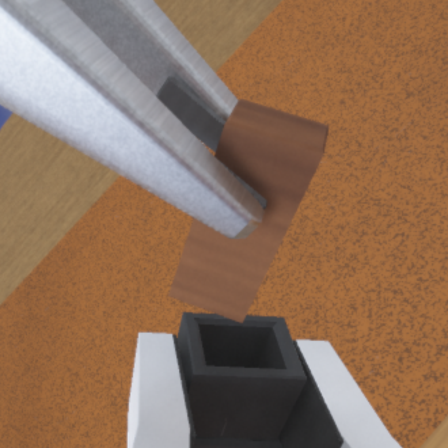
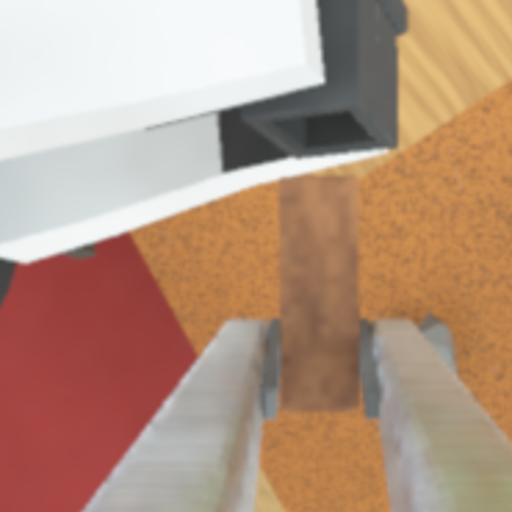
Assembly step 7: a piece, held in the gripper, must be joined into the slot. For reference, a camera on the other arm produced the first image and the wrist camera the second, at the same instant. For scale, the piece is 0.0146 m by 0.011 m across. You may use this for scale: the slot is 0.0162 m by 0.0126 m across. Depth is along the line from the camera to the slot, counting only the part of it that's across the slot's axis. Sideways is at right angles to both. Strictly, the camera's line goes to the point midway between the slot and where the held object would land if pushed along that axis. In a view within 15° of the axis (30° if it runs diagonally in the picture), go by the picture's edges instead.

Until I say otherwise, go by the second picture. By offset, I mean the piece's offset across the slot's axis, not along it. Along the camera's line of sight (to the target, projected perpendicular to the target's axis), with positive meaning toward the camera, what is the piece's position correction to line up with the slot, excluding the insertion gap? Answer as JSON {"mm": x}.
{"mm": -8.6}
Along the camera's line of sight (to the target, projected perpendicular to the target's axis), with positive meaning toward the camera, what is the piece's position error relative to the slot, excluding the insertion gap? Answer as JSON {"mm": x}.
{"mm": 8.6}
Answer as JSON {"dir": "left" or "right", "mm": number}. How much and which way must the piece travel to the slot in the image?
{"dir": "right", "mm": 1.0}
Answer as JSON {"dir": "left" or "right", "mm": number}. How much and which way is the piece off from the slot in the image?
{"dir": "left", "mm": 1.0}
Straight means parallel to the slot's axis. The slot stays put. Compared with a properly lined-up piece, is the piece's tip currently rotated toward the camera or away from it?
The tip is rotated 6° toward the camera.
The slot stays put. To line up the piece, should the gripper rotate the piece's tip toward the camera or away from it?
Rotate the tip 6° away from the camera.
